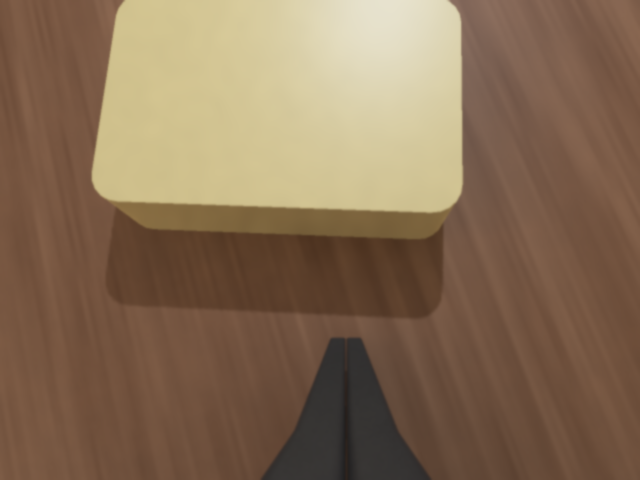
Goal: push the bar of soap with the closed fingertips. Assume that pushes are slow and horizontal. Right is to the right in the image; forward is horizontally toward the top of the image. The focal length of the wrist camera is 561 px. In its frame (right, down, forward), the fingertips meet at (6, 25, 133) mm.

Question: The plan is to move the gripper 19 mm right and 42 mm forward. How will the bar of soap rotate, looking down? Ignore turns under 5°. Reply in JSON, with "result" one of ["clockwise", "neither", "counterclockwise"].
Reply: {"result": "counterclockwise"}

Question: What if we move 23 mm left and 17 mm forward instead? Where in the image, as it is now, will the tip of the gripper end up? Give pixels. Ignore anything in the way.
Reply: (253, 275)

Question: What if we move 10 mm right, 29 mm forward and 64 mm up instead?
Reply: (413, 111)

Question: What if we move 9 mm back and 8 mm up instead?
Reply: (346, 385)

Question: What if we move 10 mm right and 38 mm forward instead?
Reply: (385, 194)
